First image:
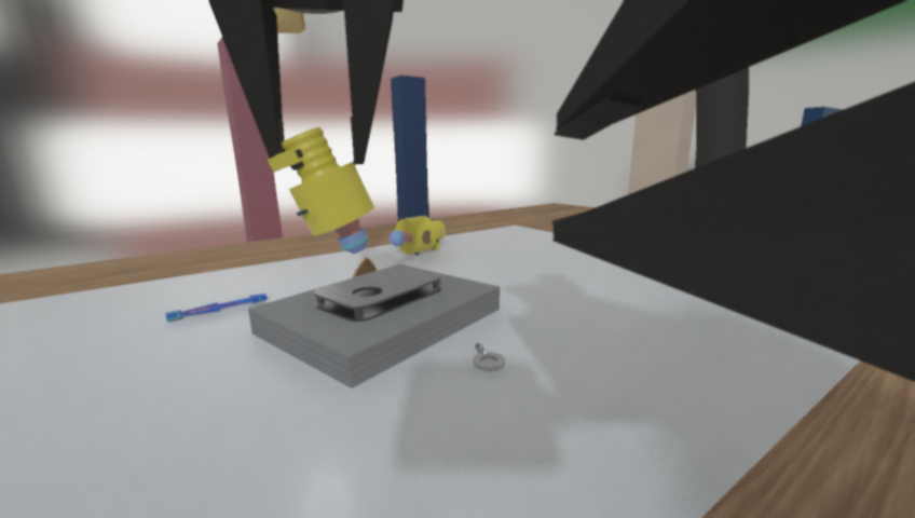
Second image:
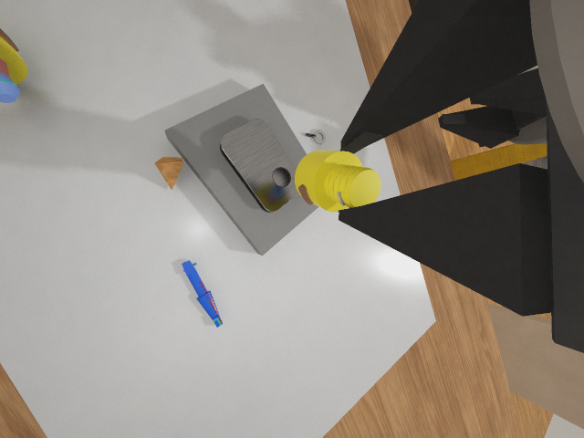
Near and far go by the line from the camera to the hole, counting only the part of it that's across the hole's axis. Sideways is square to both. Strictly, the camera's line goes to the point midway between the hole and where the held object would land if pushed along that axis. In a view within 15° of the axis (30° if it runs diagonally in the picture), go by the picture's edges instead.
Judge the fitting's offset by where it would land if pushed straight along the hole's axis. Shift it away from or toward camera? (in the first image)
Away

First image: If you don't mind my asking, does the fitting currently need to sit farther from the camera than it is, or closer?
farther

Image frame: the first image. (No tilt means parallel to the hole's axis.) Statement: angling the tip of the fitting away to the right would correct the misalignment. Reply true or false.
false

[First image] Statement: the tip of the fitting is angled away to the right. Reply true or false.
true

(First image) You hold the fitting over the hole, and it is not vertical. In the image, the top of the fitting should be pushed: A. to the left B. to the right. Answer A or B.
B

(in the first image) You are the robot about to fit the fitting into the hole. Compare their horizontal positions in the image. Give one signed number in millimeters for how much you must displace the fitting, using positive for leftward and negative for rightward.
-3.1 mm

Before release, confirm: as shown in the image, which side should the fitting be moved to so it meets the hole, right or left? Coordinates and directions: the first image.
Right
